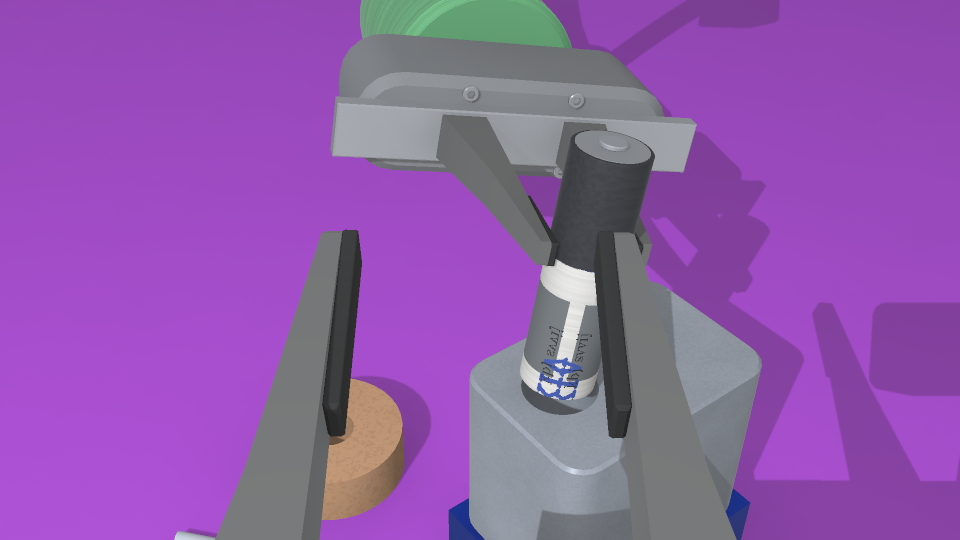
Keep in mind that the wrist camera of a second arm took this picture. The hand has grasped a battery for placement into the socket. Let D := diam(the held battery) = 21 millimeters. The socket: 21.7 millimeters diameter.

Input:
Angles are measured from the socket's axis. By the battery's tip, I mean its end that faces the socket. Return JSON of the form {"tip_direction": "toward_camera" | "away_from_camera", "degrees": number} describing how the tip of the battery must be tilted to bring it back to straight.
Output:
{"tip_direction": "away_from_camera", "degrees": 9.2}
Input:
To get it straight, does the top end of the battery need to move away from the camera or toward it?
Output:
Toward
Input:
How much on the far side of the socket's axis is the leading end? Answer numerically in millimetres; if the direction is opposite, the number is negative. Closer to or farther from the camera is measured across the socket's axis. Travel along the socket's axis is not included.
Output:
-0.4
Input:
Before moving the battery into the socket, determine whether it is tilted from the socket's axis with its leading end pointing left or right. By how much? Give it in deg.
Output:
left, 7.7°
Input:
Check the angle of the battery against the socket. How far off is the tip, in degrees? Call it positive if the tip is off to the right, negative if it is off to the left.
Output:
-7.7°
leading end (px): (556, 377)
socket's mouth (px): (559, 386)
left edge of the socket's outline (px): (521, 383)
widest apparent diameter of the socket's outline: 78 px
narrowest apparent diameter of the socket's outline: 54 px
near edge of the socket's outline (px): (557, 414)
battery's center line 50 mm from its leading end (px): (595, 218)
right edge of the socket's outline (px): (598, 390)
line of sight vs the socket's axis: 45.8°
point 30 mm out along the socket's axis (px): (566, 304)
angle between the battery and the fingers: 90.0°
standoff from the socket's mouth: 3.7 mm
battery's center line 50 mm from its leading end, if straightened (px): (567, 231)
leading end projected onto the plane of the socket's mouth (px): (556, 387)
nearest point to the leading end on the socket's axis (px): (560, 377)
